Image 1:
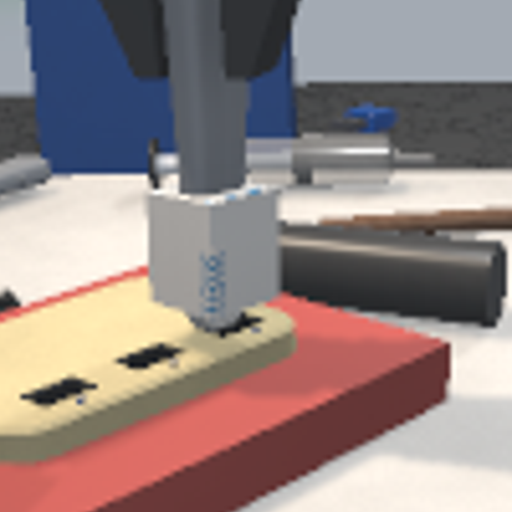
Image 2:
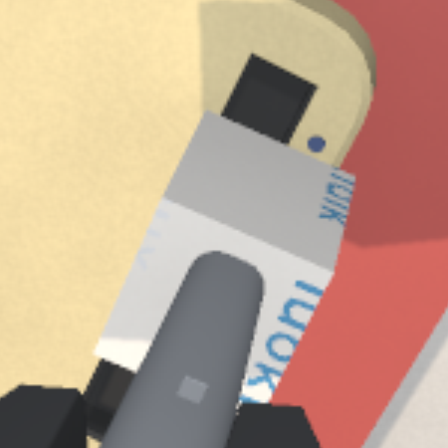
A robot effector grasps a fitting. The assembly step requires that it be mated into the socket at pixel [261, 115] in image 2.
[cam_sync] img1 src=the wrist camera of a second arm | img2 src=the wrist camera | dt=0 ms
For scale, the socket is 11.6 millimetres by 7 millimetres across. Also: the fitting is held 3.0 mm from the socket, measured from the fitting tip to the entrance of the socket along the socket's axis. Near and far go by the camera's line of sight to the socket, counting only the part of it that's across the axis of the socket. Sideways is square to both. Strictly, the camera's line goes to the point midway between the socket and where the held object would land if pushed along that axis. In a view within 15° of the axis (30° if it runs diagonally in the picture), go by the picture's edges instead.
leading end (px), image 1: [215, 325]
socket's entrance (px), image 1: [231, 324]
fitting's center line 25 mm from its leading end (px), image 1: [212, 205]
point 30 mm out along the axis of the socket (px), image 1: [223, 185]
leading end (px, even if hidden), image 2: [255, 194]
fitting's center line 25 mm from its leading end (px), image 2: [217, 298]
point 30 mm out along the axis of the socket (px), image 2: [205, 240]
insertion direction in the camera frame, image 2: [0.07, -0.45, 0.89]
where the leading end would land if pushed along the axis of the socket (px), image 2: [260, 183]
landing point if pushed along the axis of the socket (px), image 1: [216, 338]
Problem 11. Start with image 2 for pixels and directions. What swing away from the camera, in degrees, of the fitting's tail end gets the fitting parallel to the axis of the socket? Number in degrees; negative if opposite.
3
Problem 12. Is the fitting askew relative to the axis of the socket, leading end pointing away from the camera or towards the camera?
away
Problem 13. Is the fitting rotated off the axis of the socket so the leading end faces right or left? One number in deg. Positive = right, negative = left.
-1
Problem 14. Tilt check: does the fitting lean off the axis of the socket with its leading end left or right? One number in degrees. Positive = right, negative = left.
-1
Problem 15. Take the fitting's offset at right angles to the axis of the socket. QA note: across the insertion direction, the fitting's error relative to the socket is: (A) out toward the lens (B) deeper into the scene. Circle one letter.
B
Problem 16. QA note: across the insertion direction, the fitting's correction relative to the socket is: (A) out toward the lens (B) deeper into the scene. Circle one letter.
A
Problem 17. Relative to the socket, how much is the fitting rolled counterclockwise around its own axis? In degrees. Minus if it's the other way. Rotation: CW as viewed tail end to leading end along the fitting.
2
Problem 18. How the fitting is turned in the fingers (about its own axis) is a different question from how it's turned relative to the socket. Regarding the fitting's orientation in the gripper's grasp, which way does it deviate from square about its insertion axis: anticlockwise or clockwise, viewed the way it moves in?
Clockwise
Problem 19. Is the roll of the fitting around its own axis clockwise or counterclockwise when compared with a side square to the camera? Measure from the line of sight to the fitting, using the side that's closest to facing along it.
clockwise
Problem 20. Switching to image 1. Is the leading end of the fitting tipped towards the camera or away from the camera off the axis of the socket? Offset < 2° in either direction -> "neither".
neither
